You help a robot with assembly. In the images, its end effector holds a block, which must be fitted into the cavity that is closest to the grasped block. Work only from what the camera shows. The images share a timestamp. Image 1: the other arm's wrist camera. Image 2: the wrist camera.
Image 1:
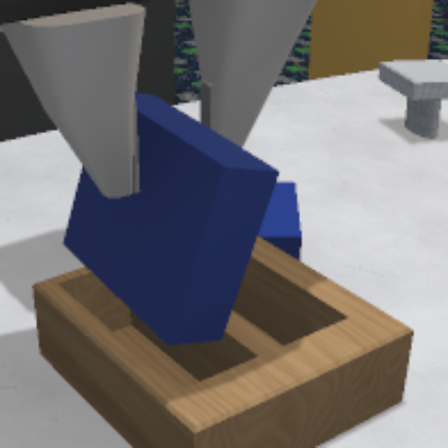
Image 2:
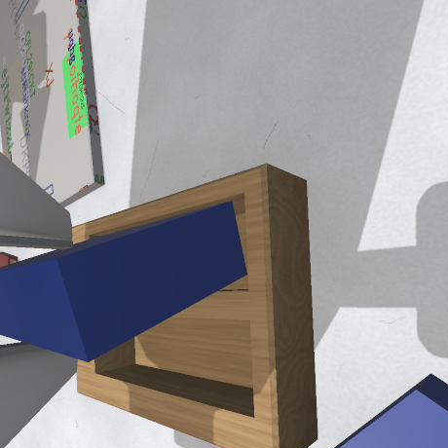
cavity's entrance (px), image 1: (150, 317)
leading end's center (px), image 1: (137, 289)
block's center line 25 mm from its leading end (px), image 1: (160, 210)
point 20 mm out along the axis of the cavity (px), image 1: (149, 256)
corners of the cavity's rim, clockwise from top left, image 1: (57, 283), (128, 259), (259, 356), (179, 390)
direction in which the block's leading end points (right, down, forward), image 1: [-0.30, 0.86, 0.40]
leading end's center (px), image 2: (152, 252)
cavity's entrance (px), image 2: (149, 256)
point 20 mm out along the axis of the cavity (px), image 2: (106, 254)
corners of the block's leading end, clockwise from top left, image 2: (92, 238), (232, 200), (247, 274), (104, 282)
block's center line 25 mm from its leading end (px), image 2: (90, 275)
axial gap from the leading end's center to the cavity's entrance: 6.3 mm
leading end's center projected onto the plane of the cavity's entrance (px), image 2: (164, 253)
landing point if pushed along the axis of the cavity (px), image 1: (137, 308)
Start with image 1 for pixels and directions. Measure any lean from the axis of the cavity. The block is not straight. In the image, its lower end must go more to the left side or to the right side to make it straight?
right
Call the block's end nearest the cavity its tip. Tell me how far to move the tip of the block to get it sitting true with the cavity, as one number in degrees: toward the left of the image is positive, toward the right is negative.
-17°
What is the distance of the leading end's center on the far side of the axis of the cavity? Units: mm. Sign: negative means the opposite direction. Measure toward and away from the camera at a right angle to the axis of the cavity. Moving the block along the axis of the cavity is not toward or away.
5.4
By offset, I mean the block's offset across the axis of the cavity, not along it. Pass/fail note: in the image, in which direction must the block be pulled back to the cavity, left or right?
Right
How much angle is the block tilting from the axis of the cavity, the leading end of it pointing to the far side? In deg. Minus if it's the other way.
-5
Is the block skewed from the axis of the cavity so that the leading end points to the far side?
no
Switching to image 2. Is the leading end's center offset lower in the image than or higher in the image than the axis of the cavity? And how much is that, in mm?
higher, 1.3 mm
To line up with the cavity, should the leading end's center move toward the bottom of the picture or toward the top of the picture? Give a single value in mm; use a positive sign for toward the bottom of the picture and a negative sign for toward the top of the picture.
1.3
